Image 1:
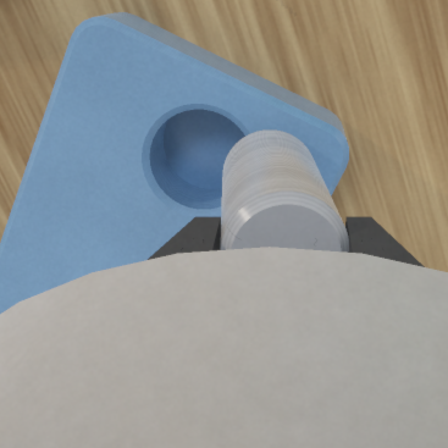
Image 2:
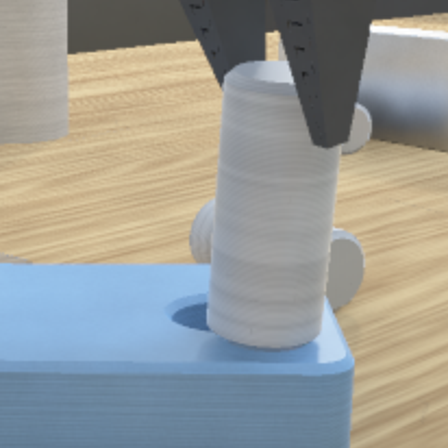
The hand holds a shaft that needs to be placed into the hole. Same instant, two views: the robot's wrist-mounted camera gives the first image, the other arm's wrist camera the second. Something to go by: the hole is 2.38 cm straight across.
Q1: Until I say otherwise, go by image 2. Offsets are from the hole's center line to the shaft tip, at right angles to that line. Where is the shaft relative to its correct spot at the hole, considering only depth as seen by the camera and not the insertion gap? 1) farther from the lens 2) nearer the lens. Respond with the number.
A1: 2

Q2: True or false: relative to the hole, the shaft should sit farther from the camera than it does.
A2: True

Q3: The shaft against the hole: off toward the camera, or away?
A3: toward the camera

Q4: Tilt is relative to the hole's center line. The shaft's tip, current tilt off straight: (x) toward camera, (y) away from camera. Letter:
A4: y

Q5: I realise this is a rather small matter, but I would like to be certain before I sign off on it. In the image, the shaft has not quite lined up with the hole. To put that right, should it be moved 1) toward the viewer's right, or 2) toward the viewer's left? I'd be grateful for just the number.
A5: 2

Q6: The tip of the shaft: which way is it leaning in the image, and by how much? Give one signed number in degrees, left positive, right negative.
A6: 3°

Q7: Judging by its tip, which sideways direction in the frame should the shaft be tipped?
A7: Right
